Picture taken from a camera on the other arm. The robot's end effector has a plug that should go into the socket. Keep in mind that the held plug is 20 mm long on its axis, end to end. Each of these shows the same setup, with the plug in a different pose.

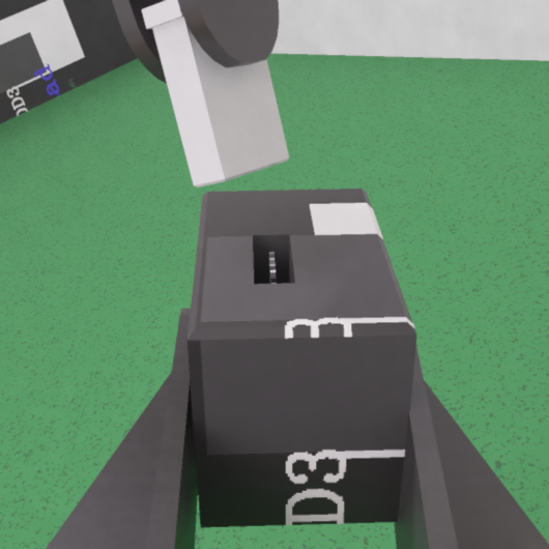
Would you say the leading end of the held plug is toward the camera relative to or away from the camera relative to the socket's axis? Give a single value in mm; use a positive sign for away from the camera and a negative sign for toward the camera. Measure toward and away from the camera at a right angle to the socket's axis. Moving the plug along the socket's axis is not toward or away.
-5

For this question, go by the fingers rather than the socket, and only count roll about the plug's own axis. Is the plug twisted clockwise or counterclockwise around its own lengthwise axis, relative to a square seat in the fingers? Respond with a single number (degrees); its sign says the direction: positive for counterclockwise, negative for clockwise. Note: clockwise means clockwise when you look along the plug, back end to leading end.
0

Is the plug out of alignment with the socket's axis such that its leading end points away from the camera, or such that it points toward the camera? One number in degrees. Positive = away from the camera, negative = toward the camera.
-16
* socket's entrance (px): [272, 257]
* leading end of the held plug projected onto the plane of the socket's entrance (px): [246, 274]
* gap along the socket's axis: 14 mm

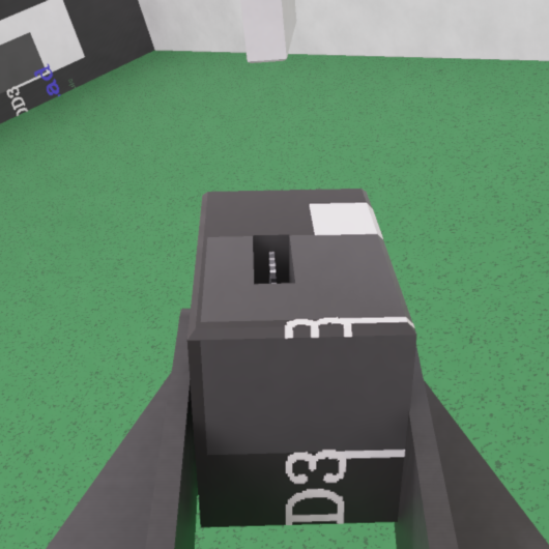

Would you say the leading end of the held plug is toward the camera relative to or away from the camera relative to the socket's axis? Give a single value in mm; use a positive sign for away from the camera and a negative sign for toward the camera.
2

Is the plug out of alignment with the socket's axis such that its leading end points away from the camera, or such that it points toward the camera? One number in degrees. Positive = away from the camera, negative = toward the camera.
5
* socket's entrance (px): [272, 257]
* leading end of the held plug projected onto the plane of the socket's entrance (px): [275, 250]
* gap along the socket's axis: 27 mm

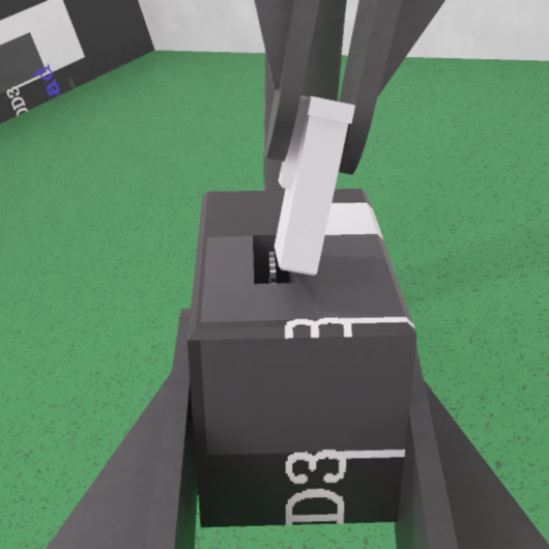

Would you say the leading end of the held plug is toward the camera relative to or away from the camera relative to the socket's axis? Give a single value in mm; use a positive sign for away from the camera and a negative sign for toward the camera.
-6

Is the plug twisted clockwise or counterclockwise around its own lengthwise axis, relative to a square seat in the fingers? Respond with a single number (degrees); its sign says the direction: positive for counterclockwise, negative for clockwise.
0

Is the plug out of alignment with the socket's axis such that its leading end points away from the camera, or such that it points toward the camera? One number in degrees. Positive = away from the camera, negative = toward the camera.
-15
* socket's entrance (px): [272, 257]
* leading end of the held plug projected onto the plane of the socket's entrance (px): [293, 277]
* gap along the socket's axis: 2 mm

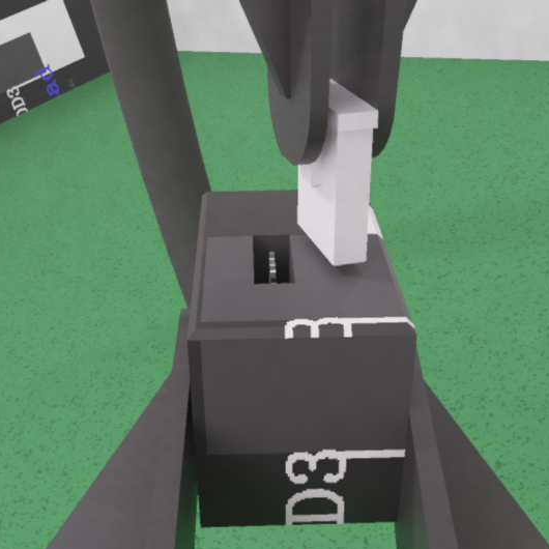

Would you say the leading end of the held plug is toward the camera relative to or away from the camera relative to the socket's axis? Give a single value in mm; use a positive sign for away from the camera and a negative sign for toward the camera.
3

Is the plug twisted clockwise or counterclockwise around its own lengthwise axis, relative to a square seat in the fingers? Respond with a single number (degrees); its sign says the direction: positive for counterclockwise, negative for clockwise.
0

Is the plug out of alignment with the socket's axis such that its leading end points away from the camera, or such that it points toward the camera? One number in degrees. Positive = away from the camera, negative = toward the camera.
0
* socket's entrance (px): [272, 257]
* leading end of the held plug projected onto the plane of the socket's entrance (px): [330, 249]
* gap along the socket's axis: 1 mm

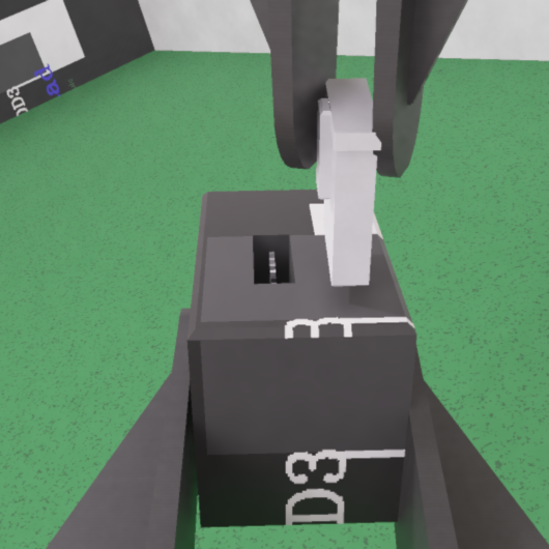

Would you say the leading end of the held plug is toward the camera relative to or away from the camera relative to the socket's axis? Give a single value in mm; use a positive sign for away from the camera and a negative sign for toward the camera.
-5

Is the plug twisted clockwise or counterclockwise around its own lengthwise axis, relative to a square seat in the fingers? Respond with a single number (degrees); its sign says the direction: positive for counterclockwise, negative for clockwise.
20

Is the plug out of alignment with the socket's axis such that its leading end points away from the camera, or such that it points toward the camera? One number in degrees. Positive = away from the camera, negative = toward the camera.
6
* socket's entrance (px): [272, 257]
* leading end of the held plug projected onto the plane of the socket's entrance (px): [344, 273]
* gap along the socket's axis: 3 mm

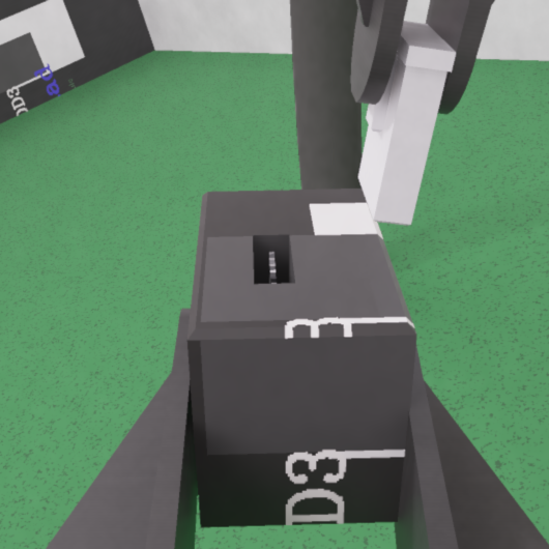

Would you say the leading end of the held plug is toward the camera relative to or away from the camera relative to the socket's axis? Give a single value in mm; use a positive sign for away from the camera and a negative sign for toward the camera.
-4

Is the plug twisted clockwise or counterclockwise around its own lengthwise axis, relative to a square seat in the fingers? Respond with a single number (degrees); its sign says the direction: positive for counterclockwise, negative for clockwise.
0

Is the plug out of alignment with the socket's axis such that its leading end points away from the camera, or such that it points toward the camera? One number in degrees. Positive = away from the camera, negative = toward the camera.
-1
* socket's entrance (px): [272, 257]
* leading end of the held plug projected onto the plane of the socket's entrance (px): [378, 272]
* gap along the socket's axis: 10 mm

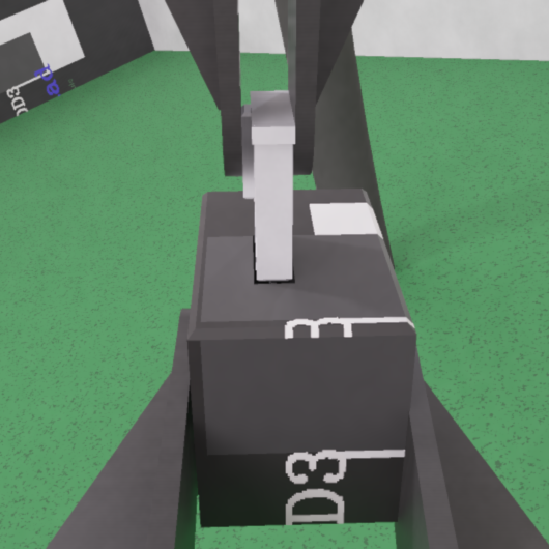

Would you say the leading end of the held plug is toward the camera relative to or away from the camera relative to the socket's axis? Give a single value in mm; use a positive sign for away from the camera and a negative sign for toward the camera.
0

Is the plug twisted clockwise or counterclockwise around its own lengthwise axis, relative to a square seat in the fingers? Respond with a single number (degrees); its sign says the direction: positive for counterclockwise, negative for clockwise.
0

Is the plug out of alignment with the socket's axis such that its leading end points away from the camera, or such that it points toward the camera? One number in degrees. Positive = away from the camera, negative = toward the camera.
0
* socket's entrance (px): [272, 257]
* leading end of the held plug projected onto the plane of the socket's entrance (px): [272, 257]
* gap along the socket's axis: 0 mm

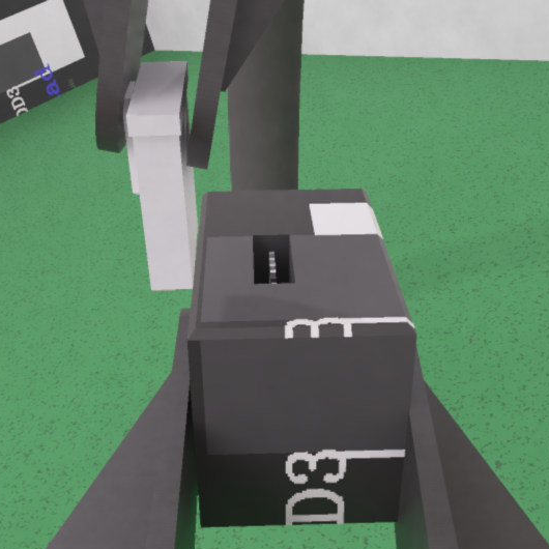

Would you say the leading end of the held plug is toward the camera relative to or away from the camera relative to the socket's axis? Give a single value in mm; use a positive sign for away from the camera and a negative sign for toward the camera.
-14

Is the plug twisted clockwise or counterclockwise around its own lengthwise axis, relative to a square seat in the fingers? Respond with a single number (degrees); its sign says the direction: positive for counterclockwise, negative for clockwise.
2

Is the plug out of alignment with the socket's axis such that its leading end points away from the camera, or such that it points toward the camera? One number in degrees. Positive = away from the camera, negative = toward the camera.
5
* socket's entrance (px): [272, 257]
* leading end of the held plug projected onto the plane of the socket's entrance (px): [180, 311]
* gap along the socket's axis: 7 mm
